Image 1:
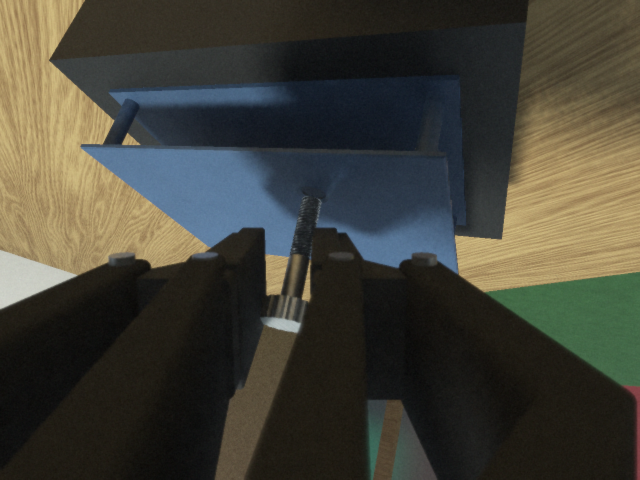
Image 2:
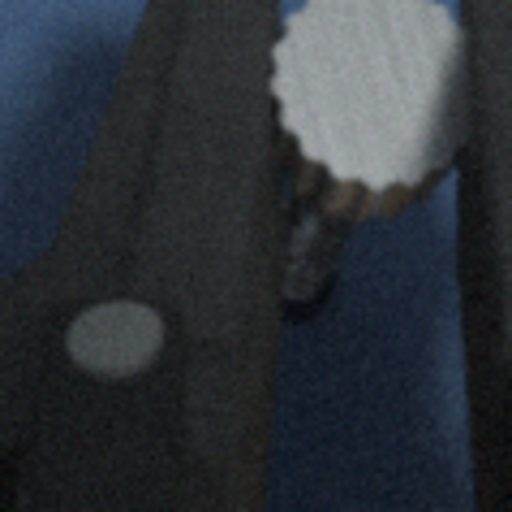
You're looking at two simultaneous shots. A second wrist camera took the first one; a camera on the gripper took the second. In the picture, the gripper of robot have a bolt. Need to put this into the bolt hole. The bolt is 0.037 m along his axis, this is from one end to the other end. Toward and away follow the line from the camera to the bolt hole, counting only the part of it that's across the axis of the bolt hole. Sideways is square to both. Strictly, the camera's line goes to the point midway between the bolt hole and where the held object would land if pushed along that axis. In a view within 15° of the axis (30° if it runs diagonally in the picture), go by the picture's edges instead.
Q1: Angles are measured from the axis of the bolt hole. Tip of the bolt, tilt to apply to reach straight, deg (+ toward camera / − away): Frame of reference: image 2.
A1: 4°
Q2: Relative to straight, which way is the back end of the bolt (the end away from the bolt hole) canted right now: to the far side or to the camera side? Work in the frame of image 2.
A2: Camera side
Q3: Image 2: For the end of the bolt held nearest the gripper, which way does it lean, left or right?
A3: left
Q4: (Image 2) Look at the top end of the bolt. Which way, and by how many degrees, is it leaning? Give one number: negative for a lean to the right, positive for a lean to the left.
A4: +2°
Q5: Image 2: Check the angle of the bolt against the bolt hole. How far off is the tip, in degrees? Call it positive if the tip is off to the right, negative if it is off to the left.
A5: +2°
